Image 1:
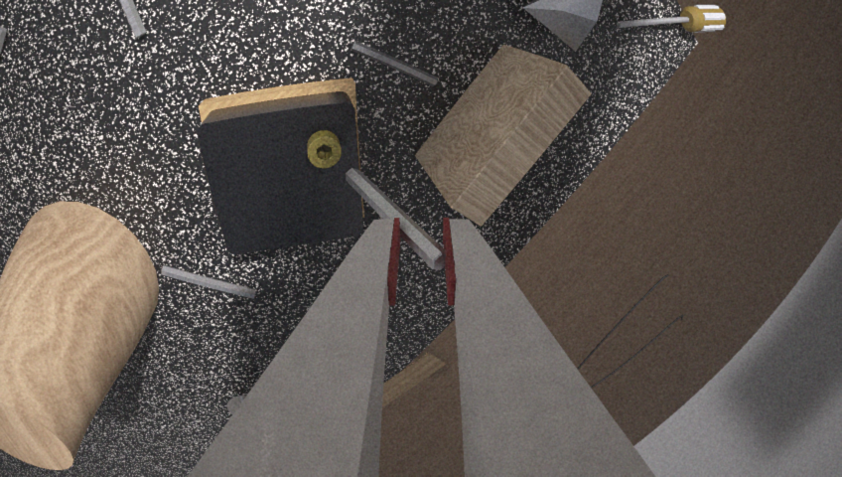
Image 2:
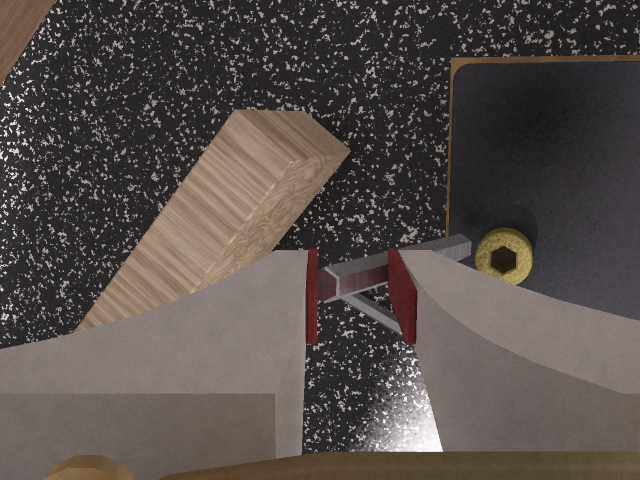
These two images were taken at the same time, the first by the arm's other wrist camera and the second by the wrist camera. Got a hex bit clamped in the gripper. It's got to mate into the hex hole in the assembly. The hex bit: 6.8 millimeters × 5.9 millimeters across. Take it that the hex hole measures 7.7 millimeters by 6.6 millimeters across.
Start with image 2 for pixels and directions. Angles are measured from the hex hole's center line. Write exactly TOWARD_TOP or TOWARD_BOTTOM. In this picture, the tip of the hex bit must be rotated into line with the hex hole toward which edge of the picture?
TOWARD_TOP

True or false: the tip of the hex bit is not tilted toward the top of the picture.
True

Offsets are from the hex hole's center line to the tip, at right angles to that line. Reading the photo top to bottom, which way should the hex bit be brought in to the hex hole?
Toward the bottom

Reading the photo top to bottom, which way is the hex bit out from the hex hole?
Toward the top

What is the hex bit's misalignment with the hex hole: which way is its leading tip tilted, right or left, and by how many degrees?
Right, 16 degrees

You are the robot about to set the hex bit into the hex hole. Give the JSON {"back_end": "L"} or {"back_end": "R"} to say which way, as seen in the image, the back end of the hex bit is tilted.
{"back_end": "L"}

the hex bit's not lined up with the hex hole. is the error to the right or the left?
to the left

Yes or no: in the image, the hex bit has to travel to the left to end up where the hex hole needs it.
No
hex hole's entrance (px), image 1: (324, 153)
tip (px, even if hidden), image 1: (352, 174)
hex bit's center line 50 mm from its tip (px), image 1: (414, 235)
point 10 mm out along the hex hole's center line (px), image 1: (325, 161)
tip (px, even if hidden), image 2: (460, 246)
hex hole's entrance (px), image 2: (503, 260)
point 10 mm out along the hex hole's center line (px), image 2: (501, 266)
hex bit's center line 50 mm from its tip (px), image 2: (365, 273)
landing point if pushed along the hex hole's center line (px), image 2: (465, 238)
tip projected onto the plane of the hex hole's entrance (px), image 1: (348, 161)

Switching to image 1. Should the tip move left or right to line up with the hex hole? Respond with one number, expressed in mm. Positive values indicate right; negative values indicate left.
-9
